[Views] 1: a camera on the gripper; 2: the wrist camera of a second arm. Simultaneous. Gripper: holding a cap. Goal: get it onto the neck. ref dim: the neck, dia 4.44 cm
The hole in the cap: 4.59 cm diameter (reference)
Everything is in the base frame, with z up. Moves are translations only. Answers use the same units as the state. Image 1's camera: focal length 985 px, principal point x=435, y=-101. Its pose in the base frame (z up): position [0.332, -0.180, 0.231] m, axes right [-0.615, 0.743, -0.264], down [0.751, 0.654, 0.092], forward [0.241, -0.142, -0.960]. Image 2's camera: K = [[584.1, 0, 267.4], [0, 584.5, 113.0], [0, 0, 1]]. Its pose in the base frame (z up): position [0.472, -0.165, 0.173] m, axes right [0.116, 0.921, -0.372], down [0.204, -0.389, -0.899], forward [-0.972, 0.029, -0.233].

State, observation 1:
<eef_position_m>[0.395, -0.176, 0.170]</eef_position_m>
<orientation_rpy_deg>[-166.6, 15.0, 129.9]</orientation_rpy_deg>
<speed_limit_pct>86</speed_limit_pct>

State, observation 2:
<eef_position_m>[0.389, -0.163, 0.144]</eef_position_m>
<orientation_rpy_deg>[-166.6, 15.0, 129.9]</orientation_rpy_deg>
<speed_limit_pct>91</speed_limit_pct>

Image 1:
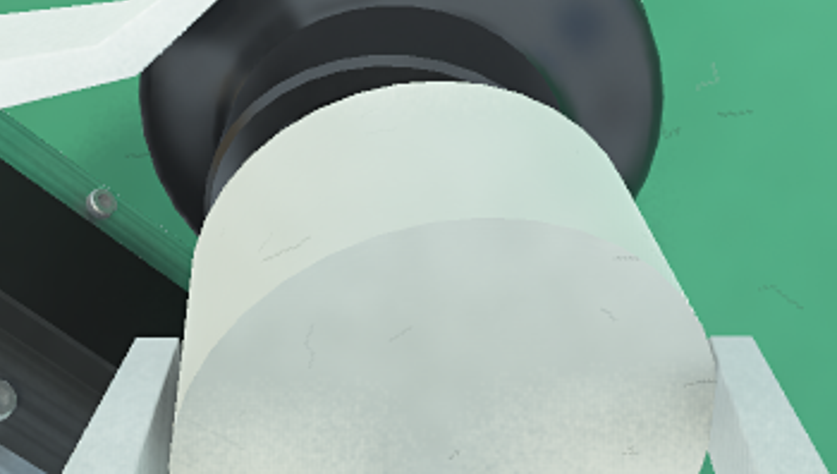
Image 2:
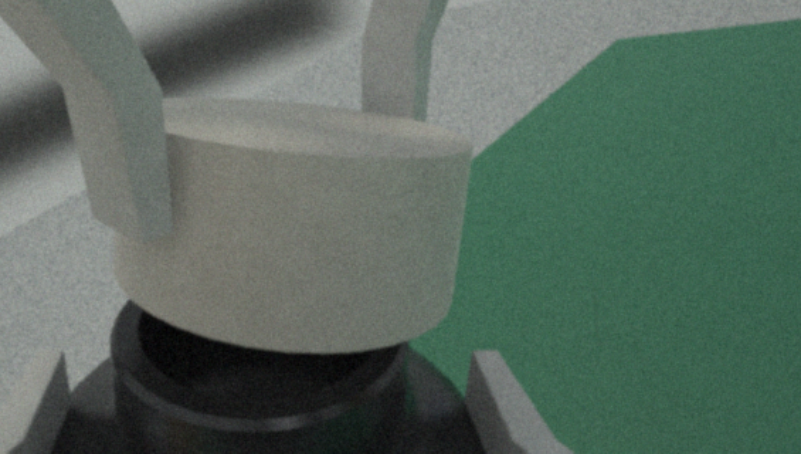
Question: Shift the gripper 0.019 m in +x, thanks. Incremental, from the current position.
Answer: [0.019, 0.000, 0.000]
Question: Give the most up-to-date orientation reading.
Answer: [-166.6, 15.0, 129.9]
